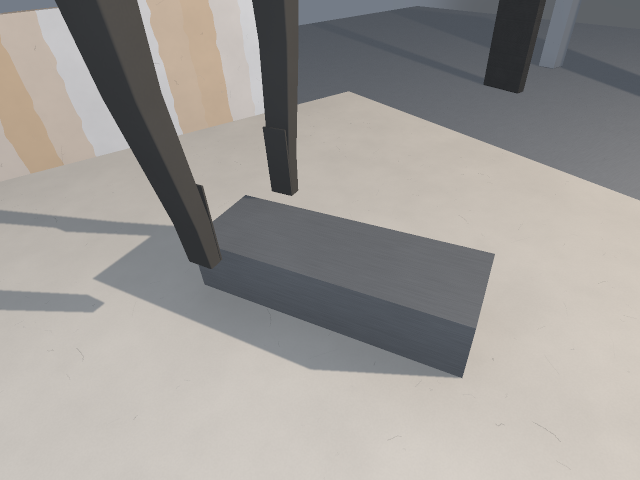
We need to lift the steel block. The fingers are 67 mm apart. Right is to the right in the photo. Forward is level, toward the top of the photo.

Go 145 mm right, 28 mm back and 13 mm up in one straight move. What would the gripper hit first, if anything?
Nothing
